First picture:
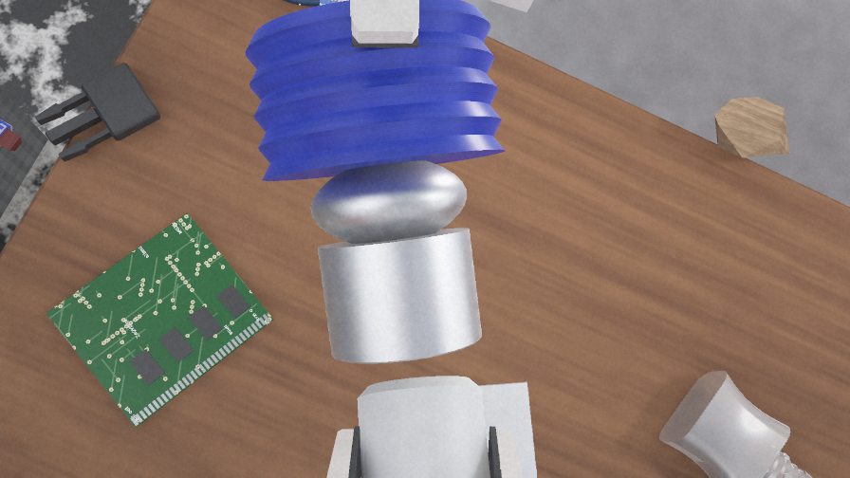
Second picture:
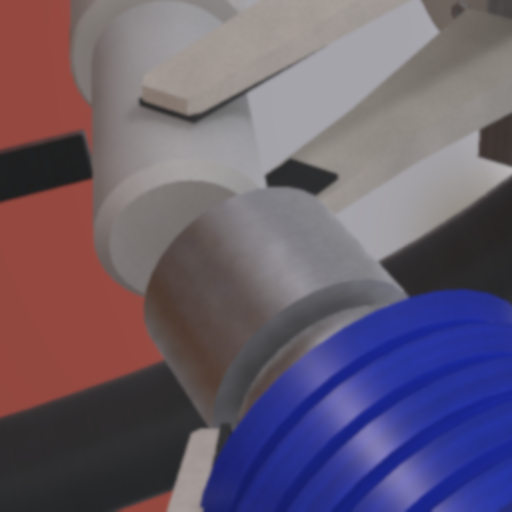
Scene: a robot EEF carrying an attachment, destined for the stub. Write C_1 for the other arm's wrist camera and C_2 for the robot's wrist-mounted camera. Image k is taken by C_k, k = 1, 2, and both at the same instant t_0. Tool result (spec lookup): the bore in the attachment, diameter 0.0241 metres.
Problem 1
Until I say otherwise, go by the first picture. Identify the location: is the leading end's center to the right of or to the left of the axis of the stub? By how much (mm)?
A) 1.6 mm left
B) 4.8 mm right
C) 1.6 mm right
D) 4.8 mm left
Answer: A
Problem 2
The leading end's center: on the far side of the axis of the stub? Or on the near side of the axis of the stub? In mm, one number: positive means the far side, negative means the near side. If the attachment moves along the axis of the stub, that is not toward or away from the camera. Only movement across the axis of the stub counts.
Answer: -7.0
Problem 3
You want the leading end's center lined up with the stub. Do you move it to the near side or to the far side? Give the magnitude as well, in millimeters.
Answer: 7.0 mm to the far side
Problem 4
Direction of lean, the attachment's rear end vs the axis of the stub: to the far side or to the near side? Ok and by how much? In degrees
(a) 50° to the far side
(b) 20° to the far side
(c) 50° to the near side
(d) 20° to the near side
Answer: d
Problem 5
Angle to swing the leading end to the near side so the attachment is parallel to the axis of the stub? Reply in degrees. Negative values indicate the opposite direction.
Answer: 20
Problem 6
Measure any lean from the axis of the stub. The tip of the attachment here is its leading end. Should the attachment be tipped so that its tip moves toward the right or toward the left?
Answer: Its tip should move toward the left.
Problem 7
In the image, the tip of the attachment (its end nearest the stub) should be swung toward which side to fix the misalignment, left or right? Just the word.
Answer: left
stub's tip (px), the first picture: x=418, y=383
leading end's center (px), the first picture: x=407, y=344
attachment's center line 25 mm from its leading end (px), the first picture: x=390, y=212
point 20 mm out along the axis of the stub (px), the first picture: x=410, y=283
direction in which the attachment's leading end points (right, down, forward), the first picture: [0.12, 0.99, 0.06]
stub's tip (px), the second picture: x=186, y=242
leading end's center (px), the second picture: x=244, y=276
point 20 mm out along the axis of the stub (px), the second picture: x=197, y=342
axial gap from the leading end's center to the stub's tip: 6.5 mm
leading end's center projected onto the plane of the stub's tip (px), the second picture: x=239, y=246
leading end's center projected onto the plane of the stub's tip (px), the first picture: x=409, y=379
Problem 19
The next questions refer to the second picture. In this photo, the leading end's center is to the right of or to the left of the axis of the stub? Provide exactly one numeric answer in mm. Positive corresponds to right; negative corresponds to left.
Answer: 6.8
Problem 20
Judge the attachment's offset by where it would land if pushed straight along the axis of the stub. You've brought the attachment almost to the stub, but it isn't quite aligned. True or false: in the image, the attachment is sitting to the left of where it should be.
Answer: False
